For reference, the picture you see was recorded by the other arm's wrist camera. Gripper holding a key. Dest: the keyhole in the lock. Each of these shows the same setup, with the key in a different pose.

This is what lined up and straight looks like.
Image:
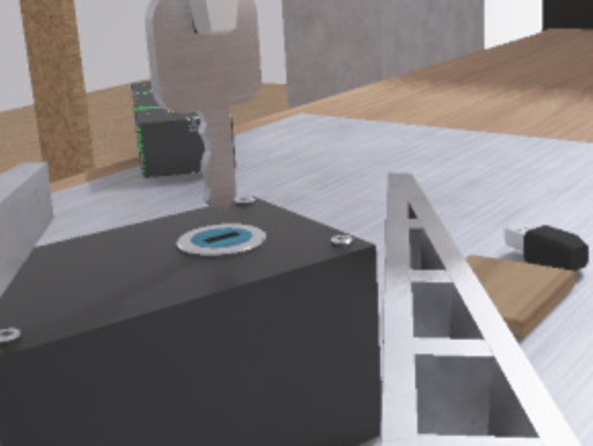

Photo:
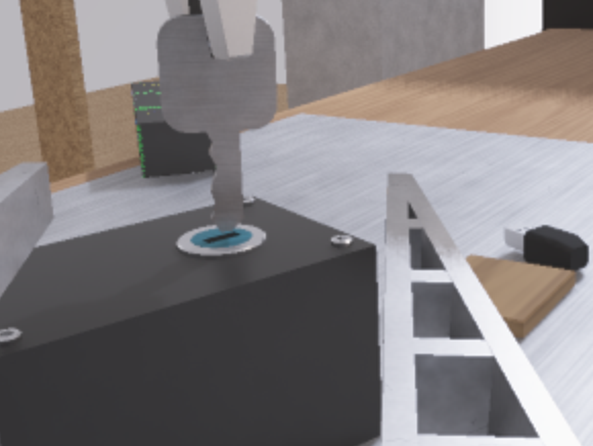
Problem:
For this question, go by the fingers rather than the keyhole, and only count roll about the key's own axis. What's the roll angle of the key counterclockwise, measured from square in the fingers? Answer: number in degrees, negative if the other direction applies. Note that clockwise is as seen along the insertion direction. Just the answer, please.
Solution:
-27.6
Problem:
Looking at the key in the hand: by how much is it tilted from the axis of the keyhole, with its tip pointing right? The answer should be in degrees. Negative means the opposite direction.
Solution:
-1.6
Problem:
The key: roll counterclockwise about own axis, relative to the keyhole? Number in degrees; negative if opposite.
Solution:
-27.6
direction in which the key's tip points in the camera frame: [0.00, 0.94, 0.33]
